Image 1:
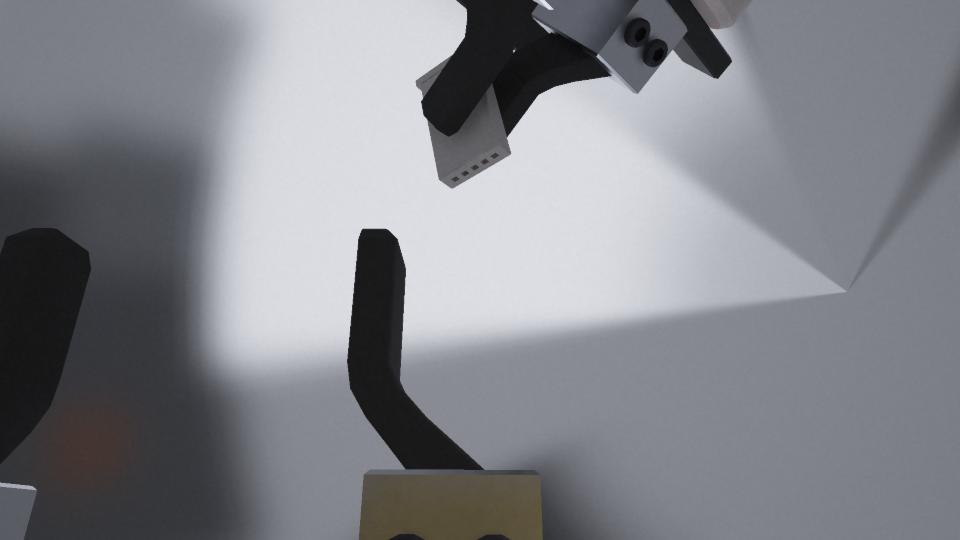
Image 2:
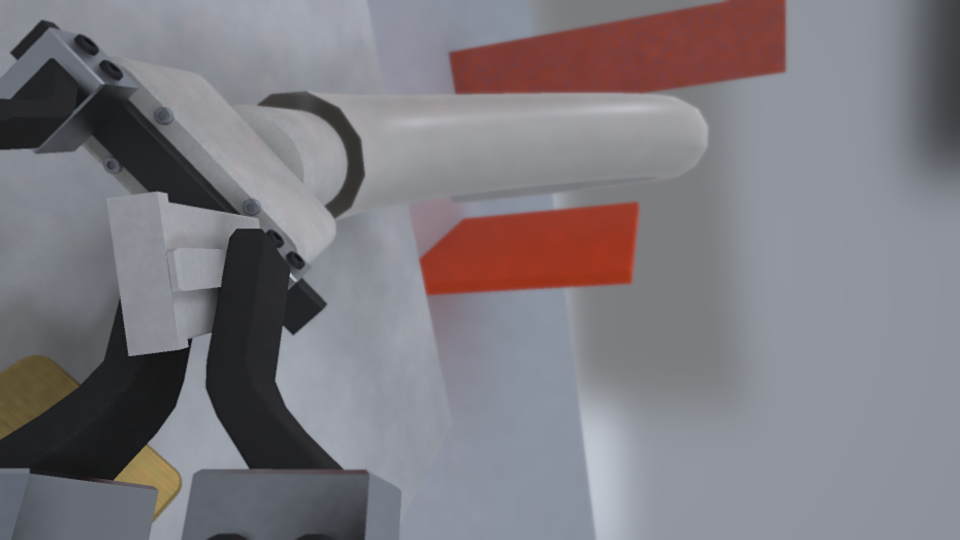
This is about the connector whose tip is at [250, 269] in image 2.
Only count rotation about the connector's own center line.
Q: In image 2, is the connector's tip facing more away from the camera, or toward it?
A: away
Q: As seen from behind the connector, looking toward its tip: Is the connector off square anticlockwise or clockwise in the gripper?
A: anticlockwise
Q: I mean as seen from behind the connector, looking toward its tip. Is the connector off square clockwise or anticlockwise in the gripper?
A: anticlockwise
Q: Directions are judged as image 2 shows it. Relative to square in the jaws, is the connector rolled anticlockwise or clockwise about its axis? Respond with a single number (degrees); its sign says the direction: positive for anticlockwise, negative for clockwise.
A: 7
